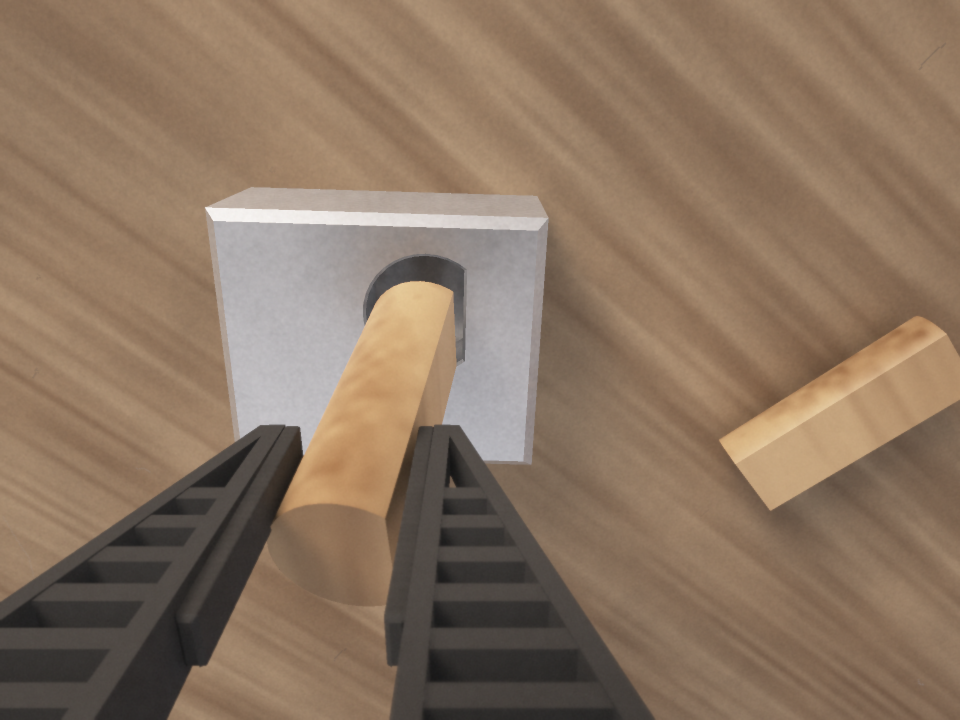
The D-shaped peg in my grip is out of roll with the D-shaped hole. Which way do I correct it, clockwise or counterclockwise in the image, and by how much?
Clockwise, by 2°.
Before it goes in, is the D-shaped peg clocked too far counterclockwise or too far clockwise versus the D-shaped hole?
counterclockwise
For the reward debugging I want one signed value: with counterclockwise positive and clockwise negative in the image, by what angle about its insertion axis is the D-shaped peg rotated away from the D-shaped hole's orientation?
2°
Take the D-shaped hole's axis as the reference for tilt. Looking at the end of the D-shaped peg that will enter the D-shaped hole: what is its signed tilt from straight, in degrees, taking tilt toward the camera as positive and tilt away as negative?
15°
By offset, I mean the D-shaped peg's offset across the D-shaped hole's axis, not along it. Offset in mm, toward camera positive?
-0.9 mm
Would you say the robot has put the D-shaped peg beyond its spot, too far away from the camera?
Yes
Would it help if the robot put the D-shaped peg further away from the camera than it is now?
No
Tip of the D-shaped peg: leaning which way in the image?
Right
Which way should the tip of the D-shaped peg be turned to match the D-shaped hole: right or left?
Left
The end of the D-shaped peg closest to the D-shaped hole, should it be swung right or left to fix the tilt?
It should be swung left.
